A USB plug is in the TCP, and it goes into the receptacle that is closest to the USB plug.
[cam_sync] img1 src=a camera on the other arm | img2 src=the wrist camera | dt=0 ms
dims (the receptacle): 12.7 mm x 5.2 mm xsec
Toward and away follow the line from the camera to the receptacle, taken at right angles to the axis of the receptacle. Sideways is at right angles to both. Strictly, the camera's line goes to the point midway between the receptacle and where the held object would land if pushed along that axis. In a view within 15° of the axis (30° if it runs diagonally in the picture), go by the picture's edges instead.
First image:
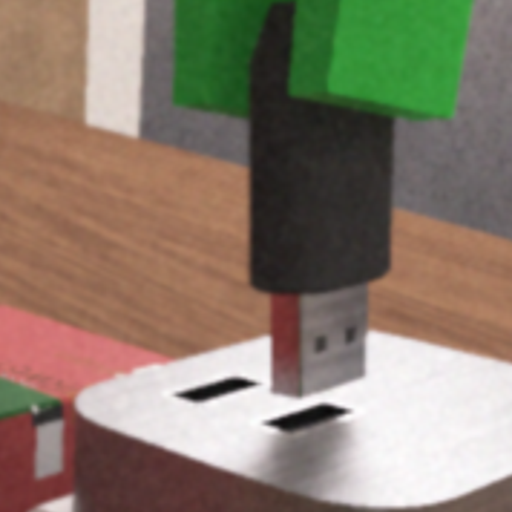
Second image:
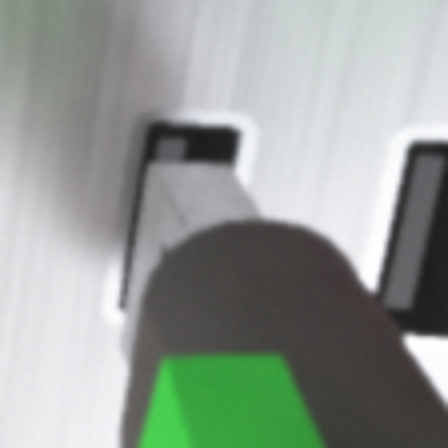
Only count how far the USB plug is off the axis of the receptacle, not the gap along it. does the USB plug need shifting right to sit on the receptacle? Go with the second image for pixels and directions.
yes
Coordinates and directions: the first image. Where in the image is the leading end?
(318, 386)
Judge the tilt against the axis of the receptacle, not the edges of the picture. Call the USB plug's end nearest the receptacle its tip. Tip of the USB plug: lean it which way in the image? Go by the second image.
Right
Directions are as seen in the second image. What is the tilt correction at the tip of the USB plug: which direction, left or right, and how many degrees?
Right, 5.1°
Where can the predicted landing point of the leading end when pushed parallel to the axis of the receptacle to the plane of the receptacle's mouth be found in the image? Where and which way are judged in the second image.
(164, 228)
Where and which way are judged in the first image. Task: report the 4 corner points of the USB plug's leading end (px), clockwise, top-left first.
(268, 394), (335, 373), (367, 378), (300, 400)
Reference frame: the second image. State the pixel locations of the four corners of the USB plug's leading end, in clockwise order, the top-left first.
(148, 161), (233, 163), (198, 352), (116, 349)
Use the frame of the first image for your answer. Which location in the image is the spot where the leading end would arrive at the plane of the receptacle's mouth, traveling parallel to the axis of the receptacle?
(315, 417)
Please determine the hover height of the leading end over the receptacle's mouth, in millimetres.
3.8 mm
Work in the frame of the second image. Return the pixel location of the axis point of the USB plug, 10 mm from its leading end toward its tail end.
(221, 347)
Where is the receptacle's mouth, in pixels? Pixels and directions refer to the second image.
(178, 222)
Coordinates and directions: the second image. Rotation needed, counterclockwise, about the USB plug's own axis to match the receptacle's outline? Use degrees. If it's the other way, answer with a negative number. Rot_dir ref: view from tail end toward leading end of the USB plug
0.0
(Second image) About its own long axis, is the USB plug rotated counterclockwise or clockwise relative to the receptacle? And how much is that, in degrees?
0.0°
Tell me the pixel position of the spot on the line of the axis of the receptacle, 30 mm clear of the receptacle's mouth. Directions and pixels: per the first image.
(333, 152)
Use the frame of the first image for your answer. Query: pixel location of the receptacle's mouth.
(307, 417)
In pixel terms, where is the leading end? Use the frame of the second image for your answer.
(173, 258)
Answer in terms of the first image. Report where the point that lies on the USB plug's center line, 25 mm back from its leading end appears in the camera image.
(321, 162)
